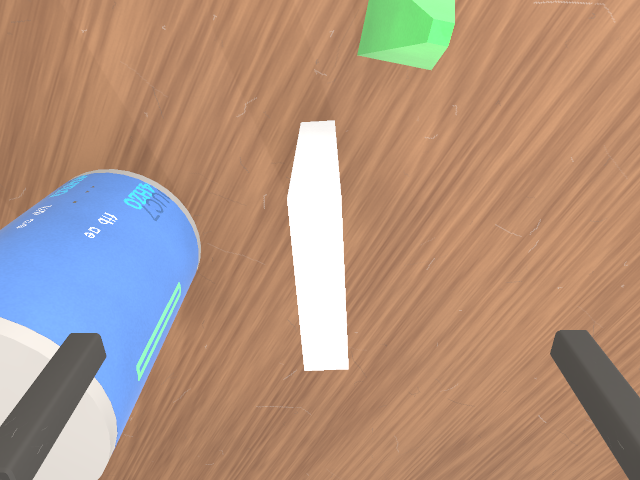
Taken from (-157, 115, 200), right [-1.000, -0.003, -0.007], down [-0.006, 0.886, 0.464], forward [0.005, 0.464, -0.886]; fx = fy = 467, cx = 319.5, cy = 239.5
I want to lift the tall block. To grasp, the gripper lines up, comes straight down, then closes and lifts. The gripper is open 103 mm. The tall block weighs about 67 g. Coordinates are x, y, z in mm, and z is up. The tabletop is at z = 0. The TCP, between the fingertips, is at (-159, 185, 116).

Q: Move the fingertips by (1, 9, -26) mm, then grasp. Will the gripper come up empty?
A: Yes

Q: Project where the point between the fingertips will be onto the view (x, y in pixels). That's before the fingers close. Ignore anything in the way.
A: (324, 308)

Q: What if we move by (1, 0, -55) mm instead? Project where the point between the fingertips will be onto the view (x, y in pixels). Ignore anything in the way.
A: (324, 235)

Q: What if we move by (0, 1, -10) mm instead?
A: (326, 320)

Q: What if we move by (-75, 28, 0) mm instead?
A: (617, 432)

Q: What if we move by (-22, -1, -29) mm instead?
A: (402, 274)

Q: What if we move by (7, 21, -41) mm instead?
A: (303, 312)

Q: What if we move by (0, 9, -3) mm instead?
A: (326, 363)

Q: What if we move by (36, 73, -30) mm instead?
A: (224, 447)

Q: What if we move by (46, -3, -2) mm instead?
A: (129, 327)
